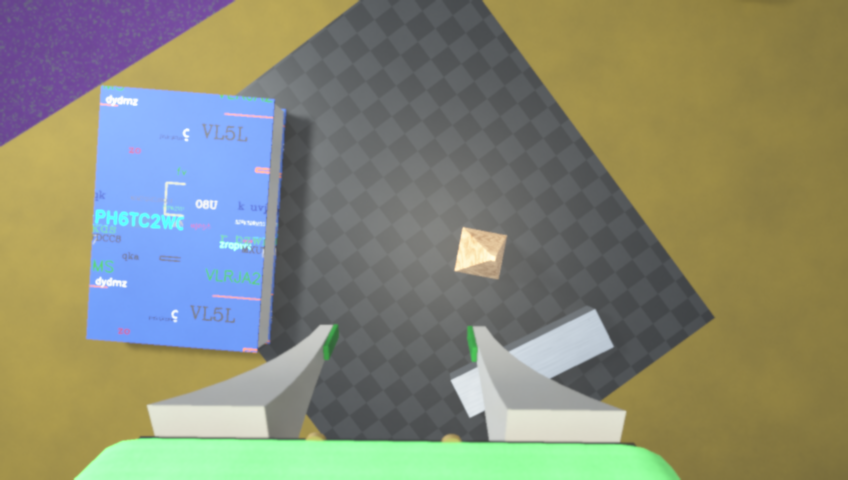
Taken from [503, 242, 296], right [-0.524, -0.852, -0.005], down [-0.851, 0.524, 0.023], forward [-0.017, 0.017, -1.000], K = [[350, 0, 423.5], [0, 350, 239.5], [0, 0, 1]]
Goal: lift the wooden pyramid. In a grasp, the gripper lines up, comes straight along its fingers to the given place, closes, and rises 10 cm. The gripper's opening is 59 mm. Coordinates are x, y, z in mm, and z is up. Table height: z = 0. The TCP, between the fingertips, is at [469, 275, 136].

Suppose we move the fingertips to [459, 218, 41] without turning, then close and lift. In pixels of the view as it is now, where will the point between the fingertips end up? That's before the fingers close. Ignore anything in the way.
[486, 264]

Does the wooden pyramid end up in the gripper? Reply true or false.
true
